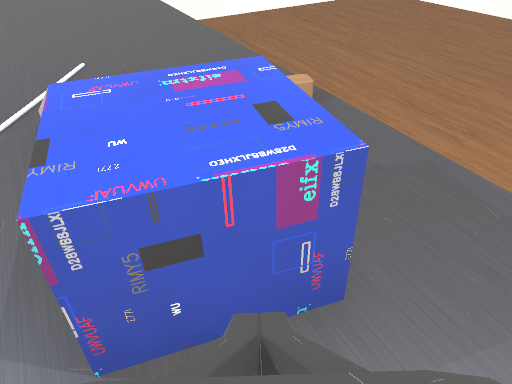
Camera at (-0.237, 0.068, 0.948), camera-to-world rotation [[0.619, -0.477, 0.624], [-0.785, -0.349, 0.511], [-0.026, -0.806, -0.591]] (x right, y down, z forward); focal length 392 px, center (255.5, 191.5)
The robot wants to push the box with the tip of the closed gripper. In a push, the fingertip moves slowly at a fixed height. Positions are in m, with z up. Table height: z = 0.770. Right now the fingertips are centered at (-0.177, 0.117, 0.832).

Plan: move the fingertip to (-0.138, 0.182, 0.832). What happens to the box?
It slides along with almost no turn.
